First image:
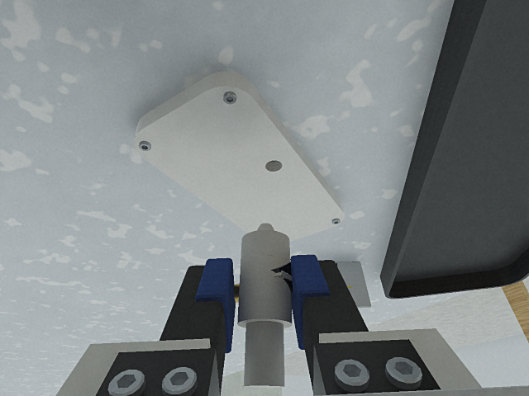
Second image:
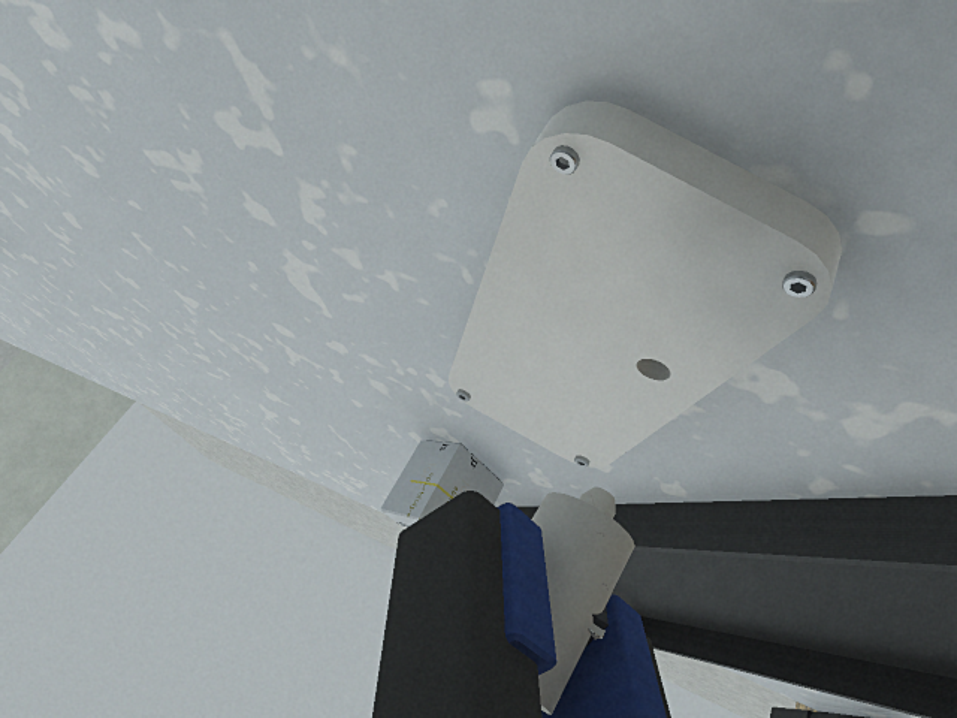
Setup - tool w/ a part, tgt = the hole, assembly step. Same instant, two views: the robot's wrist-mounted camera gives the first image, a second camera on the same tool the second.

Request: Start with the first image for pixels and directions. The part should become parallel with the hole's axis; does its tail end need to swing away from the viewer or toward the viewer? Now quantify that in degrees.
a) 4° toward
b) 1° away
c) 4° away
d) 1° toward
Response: a

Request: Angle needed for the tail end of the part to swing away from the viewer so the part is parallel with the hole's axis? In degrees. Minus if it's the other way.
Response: -4

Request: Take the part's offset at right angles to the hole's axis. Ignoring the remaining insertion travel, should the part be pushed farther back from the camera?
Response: Yes.

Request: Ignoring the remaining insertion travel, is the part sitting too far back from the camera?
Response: No.
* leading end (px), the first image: (265, 225)
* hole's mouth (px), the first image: (273, 166)
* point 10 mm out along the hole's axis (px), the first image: (275, 187)
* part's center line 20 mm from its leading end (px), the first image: (265, 289)
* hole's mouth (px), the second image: (653, 369)
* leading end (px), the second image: (603, 494)
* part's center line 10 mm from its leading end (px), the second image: (572, 551)
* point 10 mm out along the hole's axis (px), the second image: (635, 413)
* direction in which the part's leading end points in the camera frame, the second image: [0.54, -0.73, 0.43]
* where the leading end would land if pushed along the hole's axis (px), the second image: (662, 349)
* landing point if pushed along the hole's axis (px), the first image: (260, 157)
